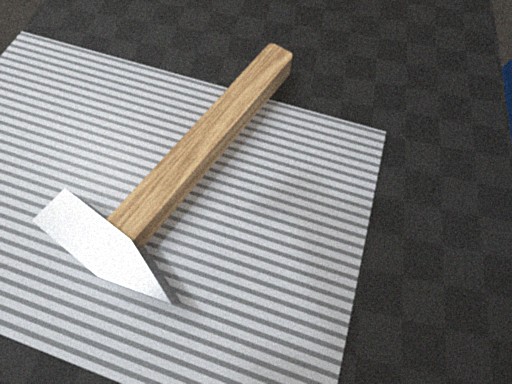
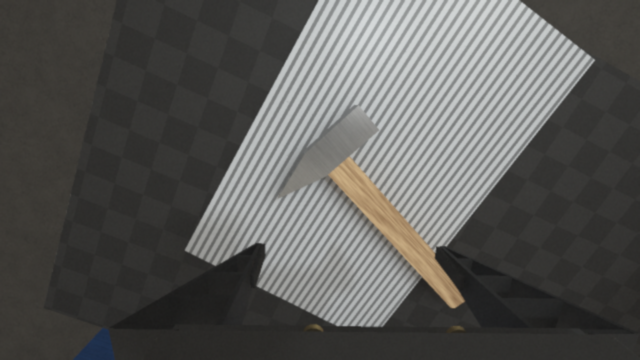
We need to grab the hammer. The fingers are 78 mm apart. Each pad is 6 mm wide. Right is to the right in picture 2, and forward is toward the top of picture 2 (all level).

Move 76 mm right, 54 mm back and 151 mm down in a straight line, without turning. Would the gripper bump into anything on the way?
No.
